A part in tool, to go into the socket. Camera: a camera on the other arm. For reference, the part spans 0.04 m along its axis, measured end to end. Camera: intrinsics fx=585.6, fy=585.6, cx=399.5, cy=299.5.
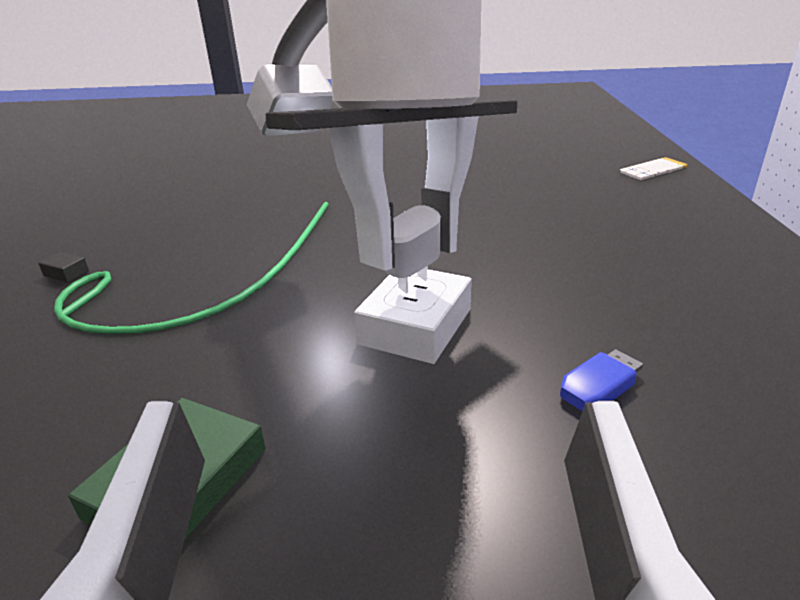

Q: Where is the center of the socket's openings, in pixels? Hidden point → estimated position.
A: (415, 292)
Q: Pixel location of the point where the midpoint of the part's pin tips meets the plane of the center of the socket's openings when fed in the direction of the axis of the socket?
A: (413, 289)
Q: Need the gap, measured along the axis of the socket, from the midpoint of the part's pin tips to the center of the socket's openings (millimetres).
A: 3
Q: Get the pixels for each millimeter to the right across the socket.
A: 2.0
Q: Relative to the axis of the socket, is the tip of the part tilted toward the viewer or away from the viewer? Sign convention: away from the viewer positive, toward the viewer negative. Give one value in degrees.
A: 14.4
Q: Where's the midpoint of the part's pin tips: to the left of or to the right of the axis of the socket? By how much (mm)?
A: 1 mm left
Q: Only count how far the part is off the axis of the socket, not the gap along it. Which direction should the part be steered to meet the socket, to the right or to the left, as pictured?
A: It should be steered to the right.
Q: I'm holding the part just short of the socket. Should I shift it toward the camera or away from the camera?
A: I should shift it toward the camera.
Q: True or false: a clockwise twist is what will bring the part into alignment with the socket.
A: False
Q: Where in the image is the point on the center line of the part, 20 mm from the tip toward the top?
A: (411, 254)
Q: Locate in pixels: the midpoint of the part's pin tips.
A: (412, 284)
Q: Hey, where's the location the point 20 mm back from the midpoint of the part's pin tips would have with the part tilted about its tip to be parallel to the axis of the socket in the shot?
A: (412, 248)
